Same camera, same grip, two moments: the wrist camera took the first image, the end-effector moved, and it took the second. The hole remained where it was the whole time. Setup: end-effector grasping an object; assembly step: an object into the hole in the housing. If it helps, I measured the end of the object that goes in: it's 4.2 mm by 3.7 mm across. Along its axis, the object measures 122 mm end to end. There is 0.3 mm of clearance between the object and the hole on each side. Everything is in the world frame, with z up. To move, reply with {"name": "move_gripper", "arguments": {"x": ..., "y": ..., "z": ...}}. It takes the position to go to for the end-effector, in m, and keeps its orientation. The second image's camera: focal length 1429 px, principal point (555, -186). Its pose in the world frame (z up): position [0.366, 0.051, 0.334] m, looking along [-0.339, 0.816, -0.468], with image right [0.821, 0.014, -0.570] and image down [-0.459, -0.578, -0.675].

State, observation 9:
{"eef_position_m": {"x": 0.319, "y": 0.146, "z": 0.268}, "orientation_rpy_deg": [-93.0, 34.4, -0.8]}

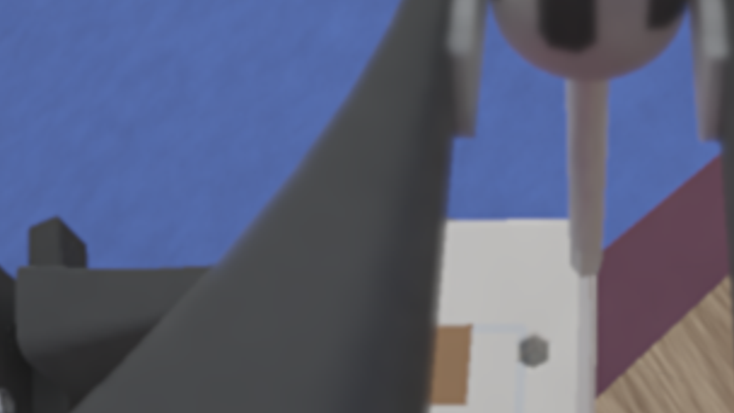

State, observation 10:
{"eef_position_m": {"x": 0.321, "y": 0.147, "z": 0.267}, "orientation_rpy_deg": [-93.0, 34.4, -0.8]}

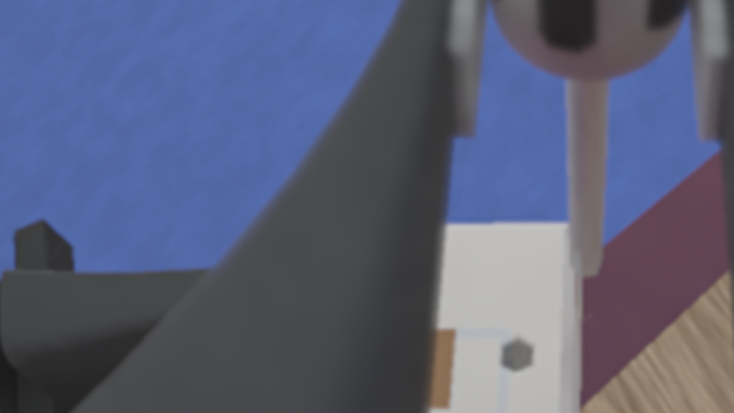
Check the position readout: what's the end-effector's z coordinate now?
0.267 m

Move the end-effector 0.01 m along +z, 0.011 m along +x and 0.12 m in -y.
{"name": "move_gripper", "arguments": {"x": 0.332, "y": 0.027, "z": 0.277}}
